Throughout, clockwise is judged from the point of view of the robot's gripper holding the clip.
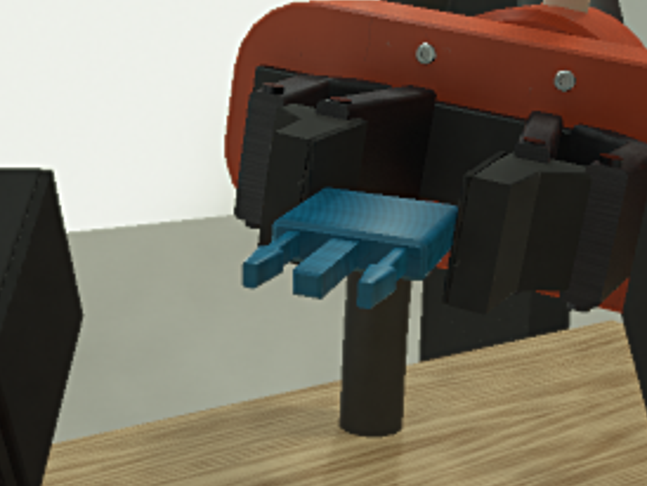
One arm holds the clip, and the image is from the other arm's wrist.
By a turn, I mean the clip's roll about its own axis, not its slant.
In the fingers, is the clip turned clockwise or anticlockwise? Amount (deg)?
5° clockwise
